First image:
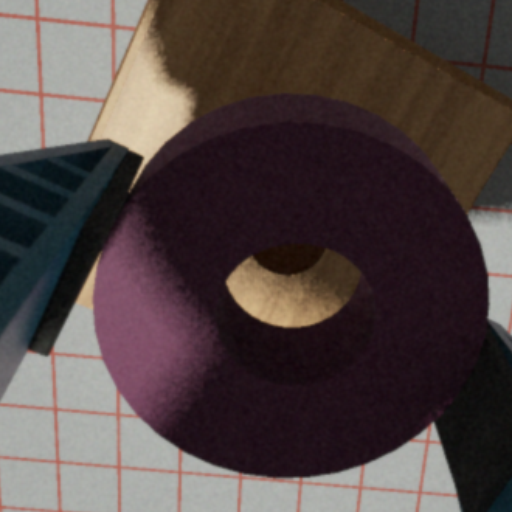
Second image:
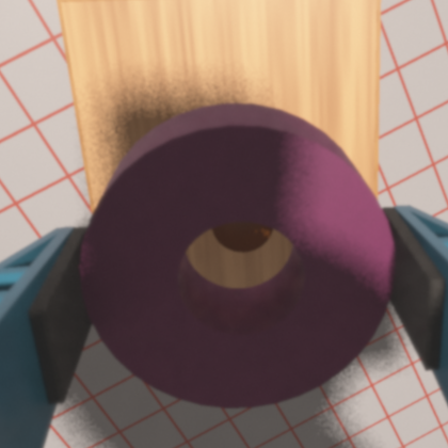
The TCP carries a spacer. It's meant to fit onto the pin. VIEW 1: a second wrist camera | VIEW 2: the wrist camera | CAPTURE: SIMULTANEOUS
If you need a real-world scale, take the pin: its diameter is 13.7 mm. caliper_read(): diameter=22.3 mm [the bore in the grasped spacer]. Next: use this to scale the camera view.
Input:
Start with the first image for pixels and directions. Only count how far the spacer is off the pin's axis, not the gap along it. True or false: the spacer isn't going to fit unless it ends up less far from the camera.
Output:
True

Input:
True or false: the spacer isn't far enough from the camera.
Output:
False

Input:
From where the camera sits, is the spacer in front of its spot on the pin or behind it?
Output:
behind

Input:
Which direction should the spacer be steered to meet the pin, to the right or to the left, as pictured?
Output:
It should be steered to the left.

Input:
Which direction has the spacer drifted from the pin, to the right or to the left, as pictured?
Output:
It has drifted to the right.

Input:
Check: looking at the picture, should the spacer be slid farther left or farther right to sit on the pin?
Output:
Farther left
